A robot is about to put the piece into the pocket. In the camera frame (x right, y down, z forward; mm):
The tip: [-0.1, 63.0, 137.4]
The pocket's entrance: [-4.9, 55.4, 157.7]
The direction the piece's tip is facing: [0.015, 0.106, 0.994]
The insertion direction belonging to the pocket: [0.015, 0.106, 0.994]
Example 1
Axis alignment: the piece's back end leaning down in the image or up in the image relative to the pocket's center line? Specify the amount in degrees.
0°
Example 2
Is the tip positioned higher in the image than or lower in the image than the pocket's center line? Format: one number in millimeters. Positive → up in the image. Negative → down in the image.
-9.6
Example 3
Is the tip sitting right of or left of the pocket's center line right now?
right
